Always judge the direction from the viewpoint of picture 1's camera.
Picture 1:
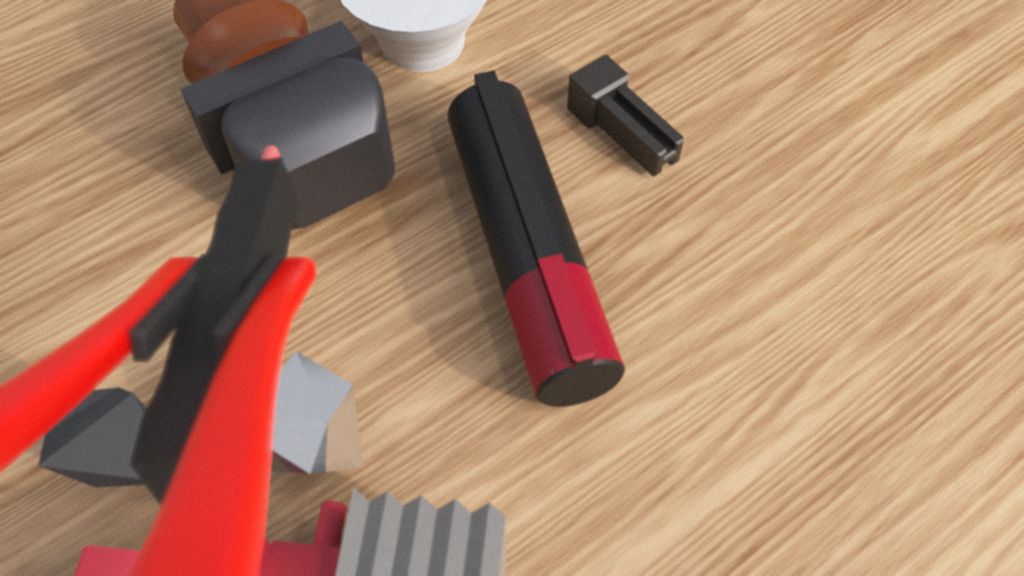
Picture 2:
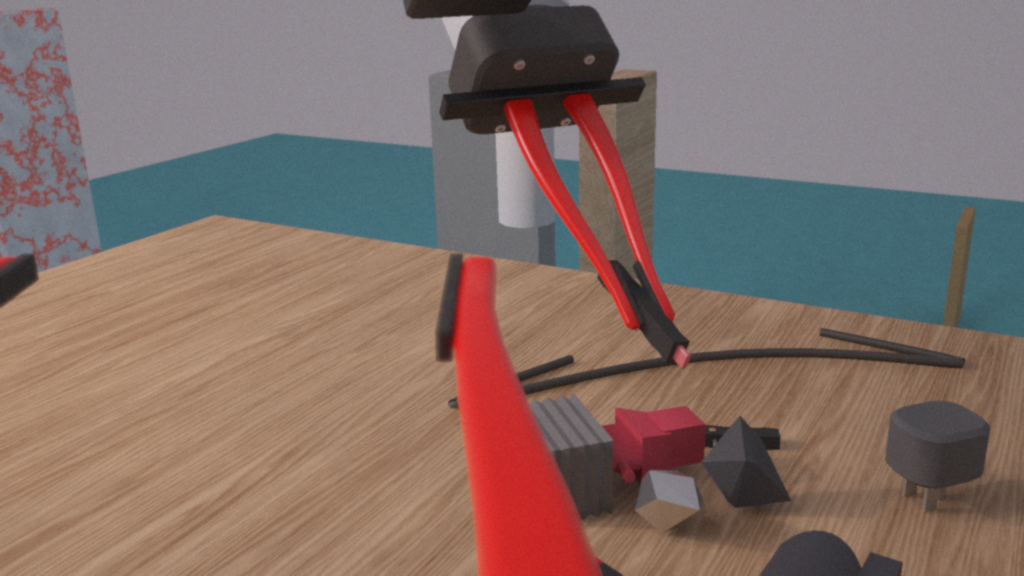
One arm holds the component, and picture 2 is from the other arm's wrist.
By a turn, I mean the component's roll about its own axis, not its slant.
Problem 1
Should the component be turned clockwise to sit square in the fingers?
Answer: Yes
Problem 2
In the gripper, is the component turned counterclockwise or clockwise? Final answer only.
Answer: Counterclockwise
